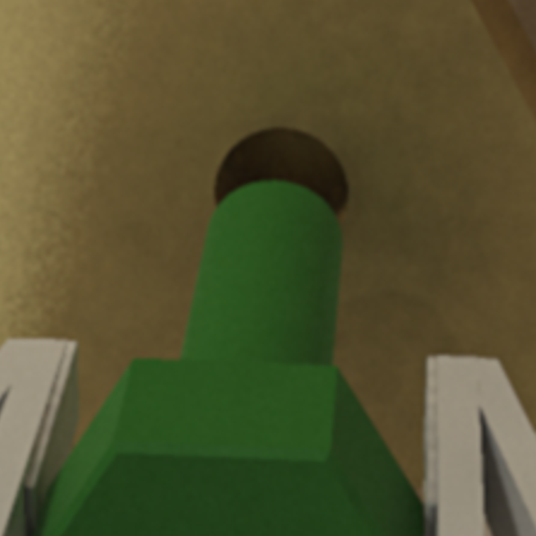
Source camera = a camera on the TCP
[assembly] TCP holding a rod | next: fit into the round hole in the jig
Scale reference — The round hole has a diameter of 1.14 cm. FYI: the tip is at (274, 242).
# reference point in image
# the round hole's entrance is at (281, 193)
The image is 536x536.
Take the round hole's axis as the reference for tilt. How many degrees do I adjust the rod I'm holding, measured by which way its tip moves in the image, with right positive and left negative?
4.3°
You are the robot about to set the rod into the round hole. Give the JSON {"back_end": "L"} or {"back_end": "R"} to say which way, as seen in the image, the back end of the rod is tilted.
{"back_end": "R"}
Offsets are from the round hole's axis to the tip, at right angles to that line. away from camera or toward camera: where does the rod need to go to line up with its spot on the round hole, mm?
toward camera, 2 mm
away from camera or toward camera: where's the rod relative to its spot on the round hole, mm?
away from camera, 2 mm
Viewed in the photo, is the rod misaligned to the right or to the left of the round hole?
Right
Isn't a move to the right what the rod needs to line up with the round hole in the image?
No
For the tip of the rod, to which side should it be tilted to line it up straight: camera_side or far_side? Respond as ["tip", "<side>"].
["tip", "far_side"]
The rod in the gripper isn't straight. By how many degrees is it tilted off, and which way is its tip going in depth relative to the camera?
10.5°, tip toward the camera
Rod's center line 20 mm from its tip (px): (255, 371)
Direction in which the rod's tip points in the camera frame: [0.05, -0.37, 0.93]
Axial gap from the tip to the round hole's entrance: 8 mm
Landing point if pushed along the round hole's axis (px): (282, 216)
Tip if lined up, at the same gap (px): (273, 218)
